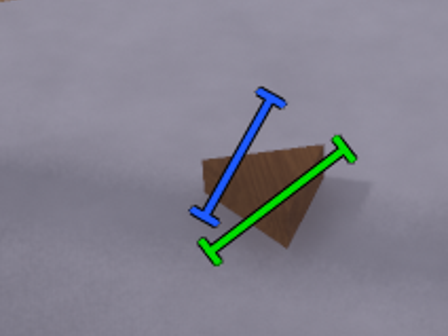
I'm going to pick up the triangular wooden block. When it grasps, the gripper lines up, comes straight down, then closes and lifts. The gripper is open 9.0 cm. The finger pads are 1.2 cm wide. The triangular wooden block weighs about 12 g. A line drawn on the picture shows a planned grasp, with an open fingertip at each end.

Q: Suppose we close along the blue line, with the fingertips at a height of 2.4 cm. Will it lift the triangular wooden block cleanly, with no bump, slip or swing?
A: No
